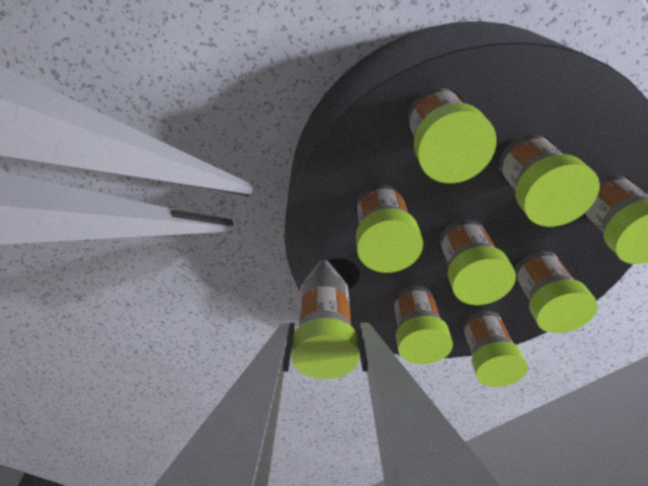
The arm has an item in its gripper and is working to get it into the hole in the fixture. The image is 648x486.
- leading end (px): (323, 264)
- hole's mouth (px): (337, 275)
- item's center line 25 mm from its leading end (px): (324, 294)
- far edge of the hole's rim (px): (338, 291)
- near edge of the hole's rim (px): (337, 258)
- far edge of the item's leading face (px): (323, 268)
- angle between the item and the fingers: 22 degrees
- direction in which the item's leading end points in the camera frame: [0.00, -0.58, 0.81]
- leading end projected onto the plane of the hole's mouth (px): (323, 257)
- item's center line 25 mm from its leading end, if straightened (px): (323, 294)

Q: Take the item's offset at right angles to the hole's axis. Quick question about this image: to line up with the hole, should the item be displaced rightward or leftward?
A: It should be displaced rightward.

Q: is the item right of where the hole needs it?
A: no

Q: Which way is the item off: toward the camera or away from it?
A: Toward the camera, 14.6 mm.

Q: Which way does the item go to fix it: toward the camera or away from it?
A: Away from the camera, 14.6 mm.
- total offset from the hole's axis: 16.8 mm
